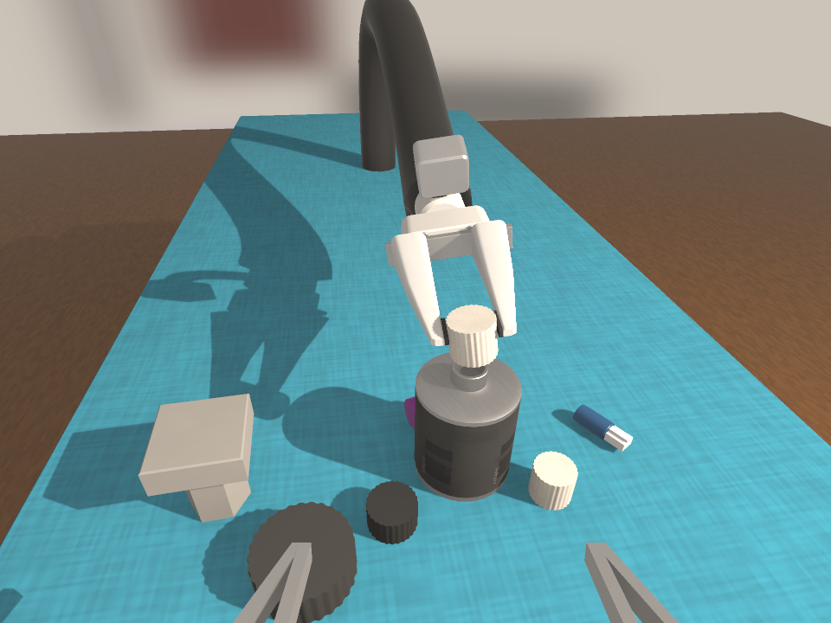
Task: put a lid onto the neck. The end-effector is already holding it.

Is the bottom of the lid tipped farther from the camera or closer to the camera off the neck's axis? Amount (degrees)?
farther, 1°
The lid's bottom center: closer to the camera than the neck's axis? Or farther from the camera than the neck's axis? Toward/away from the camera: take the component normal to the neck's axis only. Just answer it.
closer
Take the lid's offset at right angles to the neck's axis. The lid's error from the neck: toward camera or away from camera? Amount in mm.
Toward camera, 6 mm.
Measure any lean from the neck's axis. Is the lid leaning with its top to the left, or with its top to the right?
Top to the left
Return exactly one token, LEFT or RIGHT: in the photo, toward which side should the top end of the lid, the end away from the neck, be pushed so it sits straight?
RIGHT
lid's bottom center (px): [473, 351]
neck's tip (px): [469, 366]
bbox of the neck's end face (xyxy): [451, 355, 487, 378]
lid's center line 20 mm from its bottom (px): [471, 324]
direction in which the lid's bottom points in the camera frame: [0.13, 0.82, 0.55]
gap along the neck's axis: 16 mm
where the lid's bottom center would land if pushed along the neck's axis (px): [471, 372]
